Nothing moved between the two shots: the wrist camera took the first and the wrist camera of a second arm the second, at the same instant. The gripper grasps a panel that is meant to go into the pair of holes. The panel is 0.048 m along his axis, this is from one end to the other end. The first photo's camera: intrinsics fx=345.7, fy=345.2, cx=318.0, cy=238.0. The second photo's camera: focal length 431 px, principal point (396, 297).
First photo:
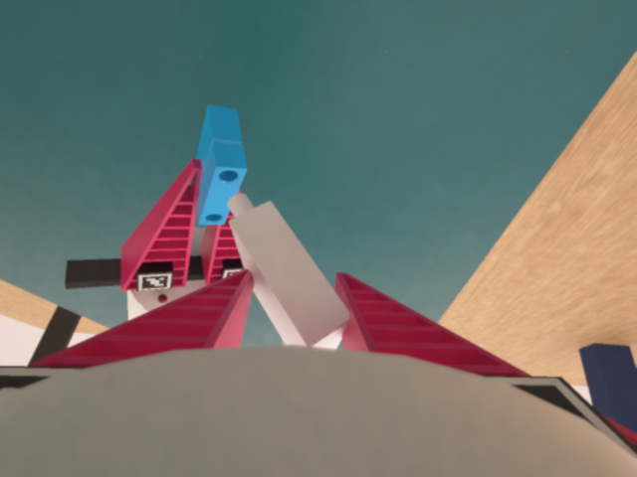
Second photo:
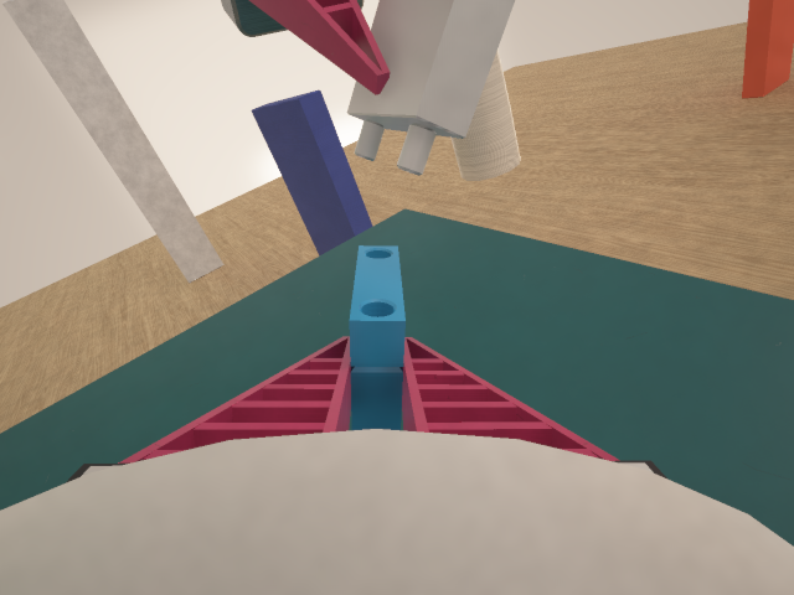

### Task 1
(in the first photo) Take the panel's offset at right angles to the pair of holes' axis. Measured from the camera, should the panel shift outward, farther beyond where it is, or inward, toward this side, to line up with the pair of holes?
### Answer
Outward
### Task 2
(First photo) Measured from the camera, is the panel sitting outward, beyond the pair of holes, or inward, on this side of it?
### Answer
Inward
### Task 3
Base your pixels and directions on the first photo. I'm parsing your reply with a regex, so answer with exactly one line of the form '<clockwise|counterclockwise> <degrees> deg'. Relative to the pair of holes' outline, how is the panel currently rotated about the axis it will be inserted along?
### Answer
counterclockwise 20.4 deg
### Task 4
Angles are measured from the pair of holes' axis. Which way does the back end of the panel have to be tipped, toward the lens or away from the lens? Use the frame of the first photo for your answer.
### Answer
Away from the lens
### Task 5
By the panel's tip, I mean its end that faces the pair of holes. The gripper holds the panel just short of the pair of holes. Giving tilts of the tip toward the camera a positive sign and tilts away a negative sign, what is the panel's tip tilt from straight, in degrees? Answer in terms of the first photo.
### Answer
-5.3°
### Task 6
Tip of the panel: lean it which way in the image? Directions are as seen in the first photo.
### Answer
Right
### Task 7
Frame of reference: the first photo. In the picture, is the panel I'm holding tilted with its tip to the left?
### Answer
Yes
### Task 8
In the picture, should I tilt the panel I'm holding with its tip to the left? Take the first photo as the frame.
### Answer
No
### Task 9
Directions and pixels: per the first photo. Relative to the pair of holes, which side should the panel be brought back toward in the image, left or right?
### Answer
Left
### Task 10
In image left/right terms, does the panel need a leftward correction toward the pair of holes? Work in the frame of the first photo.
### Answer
Yes
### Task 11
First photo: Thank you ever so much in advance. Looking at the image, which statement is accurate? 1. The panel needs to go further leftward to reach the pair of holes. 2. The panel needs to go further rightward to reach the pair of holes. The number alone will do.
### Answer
1
